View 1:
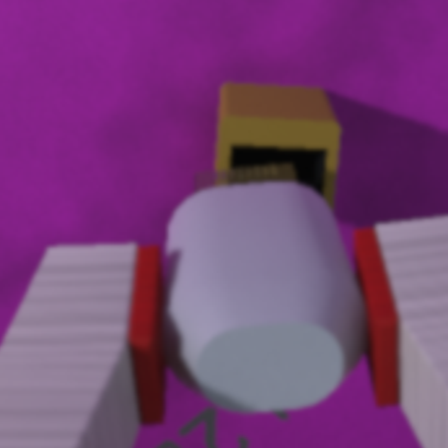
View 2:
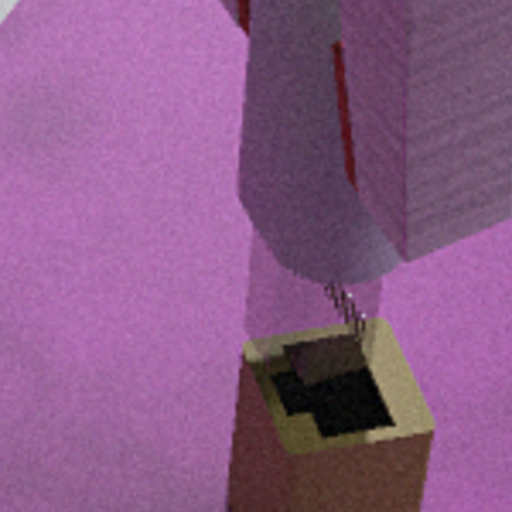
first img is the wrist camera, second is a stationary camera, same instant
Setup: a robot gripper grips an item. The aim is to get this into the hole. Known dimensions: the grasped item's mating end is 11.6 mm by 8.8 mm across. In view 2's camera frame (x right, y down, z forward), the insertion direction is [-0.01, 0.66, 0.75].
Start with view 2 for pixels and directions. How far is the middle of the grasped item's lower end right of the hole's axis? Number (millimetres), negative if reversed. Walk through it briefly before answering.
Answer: Tip at [310, 332], hole at [337, 385]
Gap along the axis ≈ 3.3 mm
Pushed straight in, it lands at [306, 358]
Its miss has a component of 34.4 px left
Scale that way ≈ 11.03 px/mm
Offset = 34.4 / 11.03 = 3.1 mm
Final answer: -3.1
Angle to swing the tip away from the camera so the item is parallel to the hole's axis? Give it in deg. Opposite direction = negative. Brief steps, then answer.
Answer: Tip at [310, 332]
20 mm back along its center line: [327, 175]
If it were straight, that would be at [331, 170]
The difference has a component of 4.8 px toward the camera
At about 7.86 px/mm, that's 4.8 / 7.86 = 0.6 mm
Its rear end leans asin(0.6 / 20) = 2° that way, so its tip points away from the camera
Final answer: -2
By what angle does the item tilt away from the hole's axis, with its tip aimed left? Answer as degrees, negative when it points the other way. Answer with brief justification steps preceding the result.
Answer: Tip at [310, 332]
20 mm back along its center line: [327, 175]
If it were straight, that would be at [331, 170]
The difference has a component of 3.1 px left
At about 11.61 px/mm, that's 3.1 / 11.61 = 0.3 mm
Its rear end leans asin(0.3 / 20) = 1° that way, so its tip points right
Final answer: -1
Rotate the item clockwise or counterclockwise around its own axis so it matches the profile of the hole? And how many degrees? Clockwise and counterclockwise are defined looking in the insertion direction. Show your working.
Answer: Across its tip, its midline runs from [266, 346] to [353, 319]
Matched to the hole, that would run from [263, 341] to [356, 324]
So it's rolled about 8° counterclockwise
Final answer: clockwise, 8°
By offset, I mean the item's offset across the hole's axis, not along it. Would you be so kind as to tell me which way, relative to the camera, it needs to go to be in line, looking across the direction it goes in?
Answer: Toward the camera
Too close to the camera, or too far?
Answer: Too far.
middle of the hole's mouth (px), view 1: [277, 173]
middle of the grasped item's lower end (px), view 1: [245, 192]
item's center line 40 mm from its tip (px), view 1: [265, 333]
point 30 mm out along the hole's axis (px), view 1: [291, 256]
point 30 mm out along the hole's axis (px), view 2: [372, 139]
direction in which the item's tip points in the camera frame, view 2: [0.00, 0.64, 0.77]
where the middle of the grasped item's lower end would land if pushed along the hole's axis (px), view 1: [245, 184]
